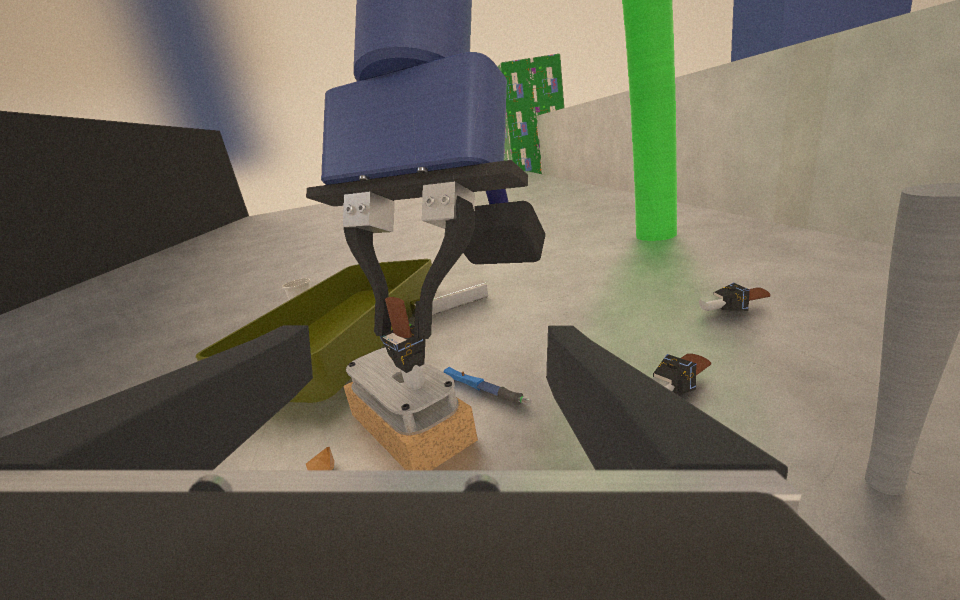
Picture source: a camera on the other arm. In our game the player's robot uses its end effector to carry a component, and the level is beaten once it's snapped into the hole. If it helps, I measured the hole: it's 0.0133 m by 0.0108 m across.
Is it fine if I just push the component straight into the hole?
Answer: Not yet. Move the component 5.2 mm to the left and 13.9 mm away from the viewer. Then guide it straight in.
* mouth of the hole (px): (402, 376)
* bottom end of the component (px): (415, 385)
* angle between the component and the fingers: 25 deg
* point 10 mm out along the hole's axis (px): (398, 360)
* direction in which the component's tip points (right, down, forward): [0.15, 0.92, 0.35]
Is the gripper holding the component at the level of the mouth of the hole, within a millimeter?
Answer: yes
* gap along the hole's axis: 0.1 mm
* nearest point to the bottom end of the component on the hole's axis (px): (402, 376)
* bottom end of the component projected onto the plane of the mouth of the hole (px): (415, 385)
